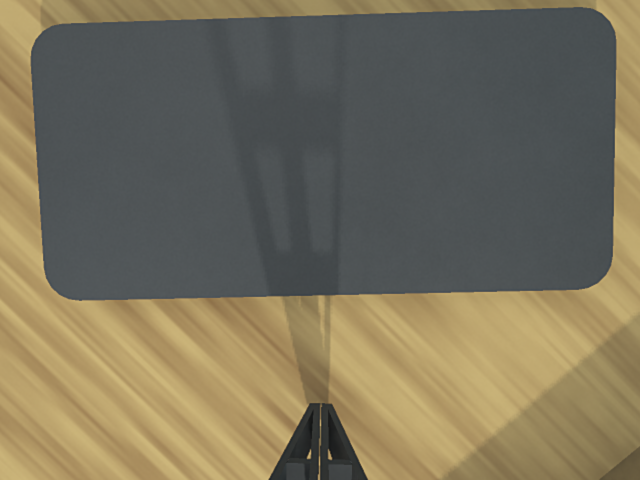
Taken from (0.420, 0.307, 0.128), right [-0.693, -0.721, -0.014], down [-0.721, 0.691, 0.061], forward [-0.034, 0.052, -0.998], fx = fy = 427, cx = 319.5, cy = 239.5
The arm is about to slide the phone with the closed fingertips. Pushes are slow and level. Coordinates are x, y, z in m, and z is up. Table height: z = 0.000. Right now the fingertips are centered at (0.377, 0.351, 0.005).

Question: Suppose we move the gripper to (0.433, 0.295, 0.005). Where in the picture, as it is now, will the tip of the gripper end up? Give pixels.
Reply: (323, 152)

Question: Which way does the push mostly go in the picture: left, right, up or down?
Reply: up

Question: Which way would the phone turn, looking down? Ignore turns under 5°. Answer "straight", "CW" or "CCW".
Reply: straight
